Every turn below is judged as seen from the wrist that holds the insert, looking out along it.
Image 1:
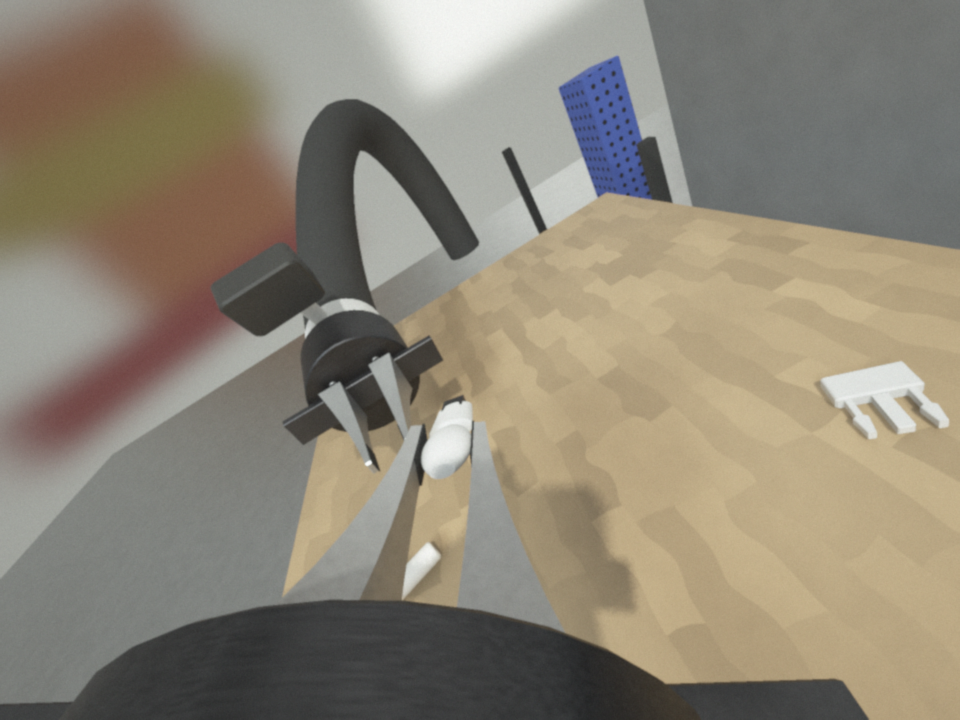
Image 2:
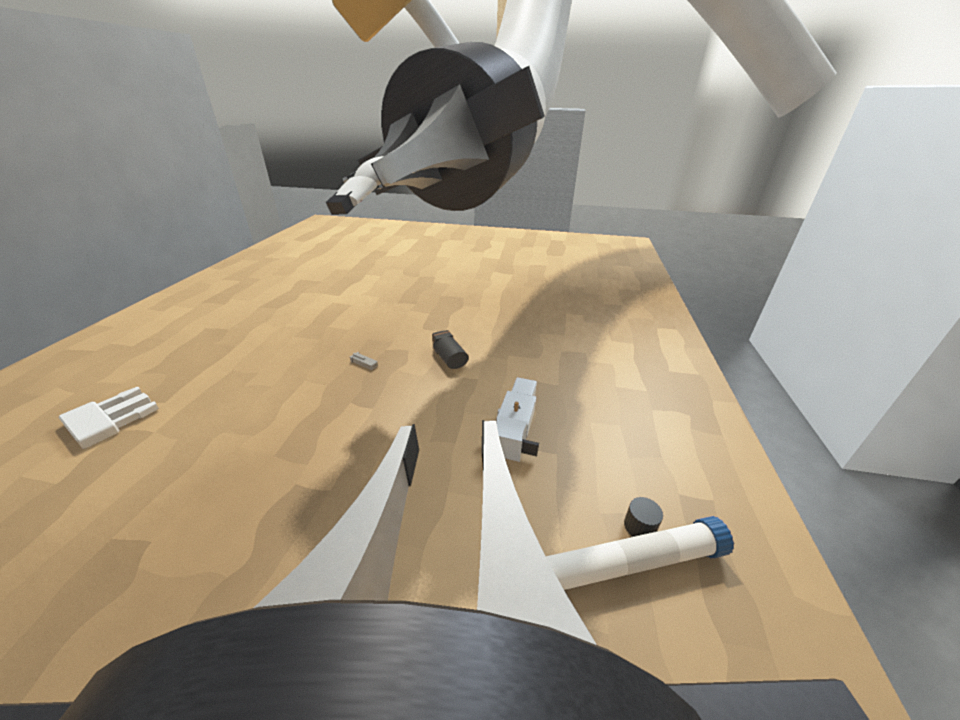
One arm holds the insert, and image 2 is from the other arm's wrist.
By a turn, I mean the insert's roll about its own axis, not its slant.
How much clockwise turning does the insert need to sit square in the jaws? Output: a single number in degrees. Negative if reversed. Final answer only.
18
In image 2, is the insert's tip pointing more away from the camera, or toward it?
toward
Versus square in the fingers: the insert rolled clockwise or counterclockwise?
counterclockwise
